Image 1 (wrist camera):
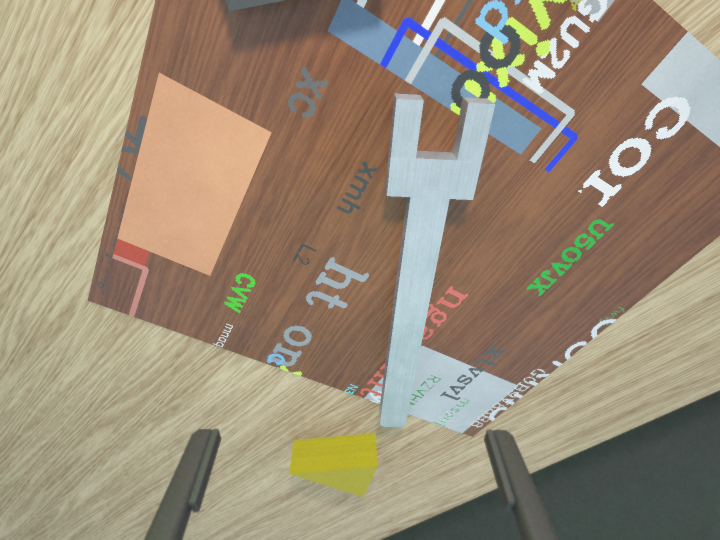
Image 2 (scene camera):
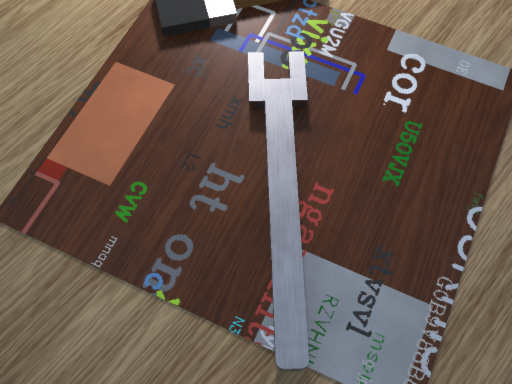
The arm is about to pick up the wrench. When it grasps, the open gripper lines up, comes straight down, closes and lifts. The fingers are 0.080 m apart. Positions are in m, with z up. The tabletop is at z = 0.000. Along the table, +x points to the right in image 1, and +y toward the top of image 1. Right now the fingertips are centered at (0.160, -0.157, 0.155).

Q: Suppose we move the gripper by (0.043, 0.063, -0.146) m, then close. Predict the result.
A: It swings in the fingers, since they grip too far from its center of mass.

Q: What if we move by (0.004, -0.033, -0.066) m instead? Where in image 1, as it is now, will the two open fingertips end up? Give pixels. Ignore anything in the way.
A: (280, 350) and (444, 351)

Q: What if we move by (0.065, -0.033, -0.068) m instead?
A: (405, 346) and (566, 347)
